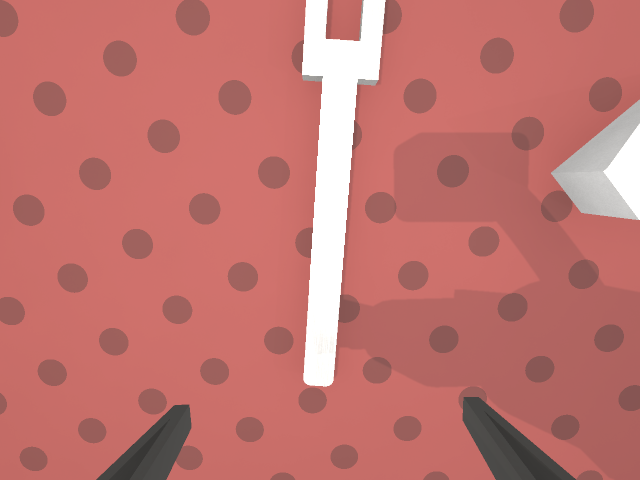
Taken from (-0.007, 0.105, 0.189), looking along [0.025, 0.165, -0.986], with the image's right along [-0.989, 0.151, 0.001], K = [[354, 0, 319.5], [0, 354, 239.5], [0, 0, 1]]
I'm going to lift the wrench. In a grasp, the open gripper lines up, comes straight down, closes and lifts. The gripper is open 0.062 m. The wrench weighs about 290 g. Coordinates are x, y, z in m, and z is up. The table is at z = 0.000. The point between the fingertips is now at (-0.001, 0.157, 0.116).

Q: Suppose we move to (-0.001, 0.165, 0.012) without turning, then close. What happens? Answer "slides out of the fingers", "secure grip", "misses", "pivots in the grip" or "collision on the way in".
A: misses

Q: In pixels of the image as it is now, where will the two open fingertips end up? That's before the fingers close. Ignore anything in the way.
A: (265, 298) and (383, 295)

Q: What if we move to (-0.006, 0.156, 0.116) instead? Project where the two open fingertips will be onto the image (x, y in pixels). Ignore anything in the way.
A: (210, 410) and (483, 402)

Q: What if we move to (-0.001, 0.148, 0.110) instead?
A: (192, 363) and (448, 356)

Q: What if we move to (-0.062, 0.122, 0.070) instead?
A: (396, 207) and (581, 202)

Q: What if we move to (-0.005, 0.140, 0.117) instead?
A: (193, 345) and (477, 337)

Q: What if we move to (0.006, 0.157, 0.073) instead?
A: (215, 337) and (392, 332)

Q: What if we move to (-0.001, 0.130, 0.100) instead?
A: (191, 281) and (428, 274)

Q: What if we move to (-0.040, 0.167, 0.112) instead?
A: (364, 417) and (619, 410)
